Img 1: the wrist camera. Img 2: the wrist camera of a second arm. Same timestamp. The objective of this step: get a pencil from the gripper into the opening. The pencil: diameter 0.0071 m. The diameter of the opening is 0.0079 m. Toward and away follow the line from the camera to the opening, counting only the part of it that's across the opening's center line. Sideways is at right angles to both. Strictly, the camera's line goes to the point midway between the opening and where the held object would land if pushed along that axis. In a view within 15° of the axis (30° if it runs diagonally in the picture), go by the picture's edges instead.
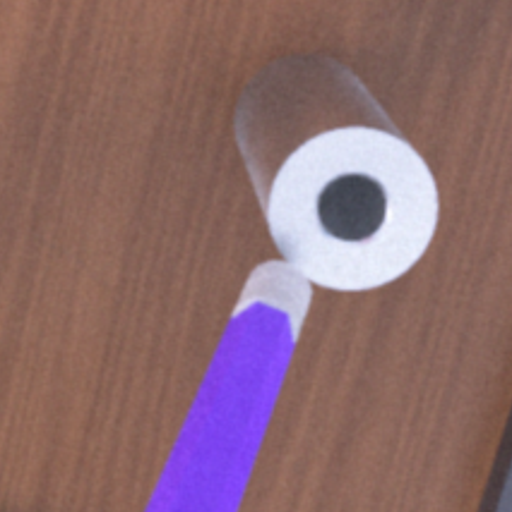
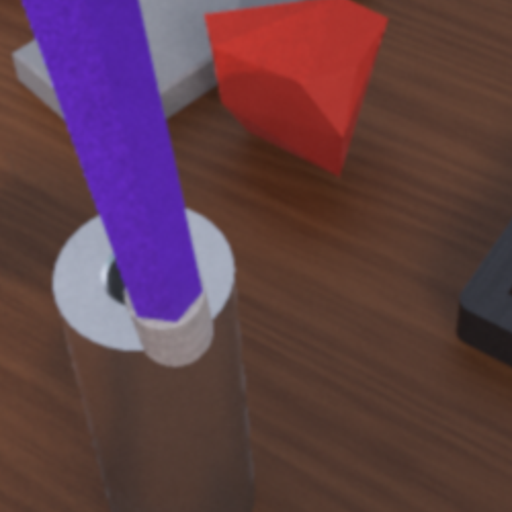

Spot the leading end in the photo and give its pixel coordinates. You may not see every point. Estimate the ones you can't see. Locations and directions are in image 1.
(280, 287)

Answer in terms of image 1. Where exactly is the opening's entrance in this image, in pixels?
(353, 209)

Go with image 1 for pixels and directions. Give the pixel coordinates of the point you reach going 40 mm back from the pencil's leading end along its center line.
(215, 449)

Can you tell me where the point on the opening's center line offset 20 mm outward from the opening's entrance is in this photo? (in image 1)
(381, 259)

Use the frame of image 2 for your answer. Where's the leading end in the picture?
(176, 333)

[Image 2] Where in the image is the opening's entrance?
(143, 273)

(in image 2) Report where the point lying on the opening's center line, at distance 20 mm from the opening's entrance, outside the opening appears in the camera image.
(120, 144)

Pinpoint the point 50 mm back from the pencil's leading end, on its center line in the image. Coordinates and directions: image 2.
(101, 73)

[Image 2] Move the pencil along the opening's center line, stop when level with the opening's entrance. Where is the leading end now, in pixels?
(181, 360)

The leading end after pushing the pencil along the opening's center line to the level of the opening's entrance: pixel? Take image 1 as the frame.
(275, 275)

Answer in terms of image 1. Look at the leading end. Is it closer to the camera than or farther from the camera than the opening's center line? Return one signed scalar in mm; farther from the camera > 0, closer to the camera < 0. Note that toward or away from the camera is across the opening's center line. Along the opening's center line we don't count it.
+3.5

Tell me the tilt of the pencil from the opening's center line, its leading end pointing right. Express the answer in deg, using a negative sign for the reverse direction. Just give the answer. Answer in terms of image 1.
+15.2

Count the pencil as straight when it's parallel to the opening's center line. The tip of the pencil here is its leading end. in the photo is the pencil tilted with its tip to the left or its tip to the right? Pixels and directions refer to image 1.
right

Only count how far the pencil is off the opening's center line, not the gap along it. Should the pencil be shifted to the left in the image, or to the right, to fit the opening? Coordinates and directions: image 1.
It should be shifted to the right.

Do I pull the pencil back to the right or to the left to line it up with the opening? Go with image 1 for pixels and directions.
right

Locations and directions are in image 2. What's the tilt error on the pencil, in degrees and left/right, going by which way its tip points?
2.8° right

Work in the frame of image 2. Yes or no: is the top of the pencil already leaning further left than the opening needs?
yes
